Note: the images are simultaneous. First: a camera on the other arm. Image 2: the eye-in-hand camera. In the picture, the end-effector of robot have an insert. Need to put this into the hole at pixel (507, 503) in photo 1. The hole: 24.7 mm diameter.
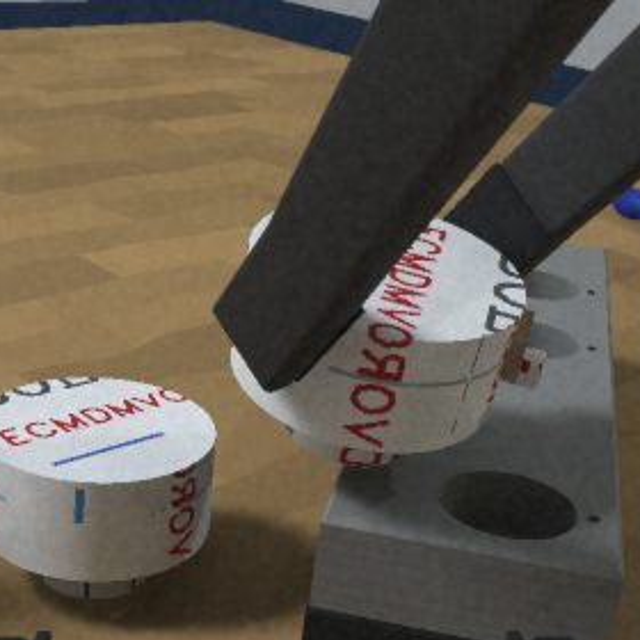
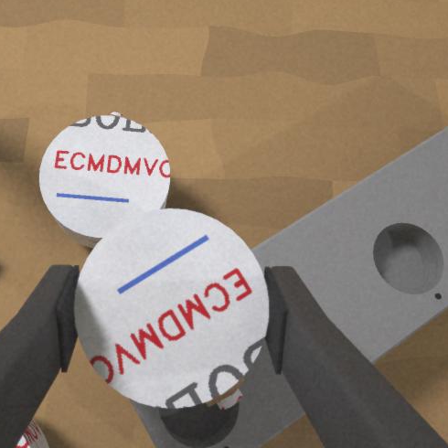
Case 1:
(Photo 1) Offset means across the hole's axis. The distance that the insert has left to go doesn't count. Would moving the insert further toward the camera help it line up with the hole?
Yes
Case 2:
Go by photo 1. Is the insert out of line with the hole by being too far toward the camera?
No
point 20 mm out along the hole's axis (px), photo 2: (208, 411)
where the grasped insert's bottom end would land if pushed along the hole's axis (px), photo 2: (170, 297)
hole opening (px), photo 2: (199, 402)
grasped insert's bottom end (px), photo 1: (347, 428)
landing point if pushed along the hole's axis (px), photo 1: (344, 450)
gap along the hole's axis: 4.6 mm
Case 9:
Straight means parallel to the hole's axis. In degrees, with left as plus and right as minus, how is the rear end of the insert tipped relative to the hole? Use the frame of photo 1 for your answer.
-6°
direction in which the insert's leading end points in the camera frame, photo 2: [0.01, 0.15, 0.99]
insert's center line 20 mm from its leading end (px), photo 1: (370, 335)
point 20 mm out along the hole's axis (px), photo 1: (530, 400)
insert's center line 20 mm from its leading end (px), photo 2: (171, 300)
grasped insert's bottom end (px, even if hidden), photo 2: (171, 295)
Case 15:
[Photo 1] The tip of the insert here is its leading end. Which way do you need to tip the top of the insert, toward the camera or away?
away
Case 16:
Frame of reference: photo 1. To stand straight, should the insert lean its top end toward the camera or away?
away
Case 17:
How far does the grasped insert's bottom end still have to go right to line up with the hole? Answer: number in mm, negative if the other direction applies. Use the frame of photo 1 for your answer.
30.7
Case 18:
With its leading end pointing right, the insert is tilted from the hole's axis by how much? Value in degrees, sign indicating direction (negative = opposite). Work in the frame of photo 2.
4
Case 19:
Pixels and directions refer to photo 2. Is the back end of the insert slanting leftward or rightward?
It slants leftward.
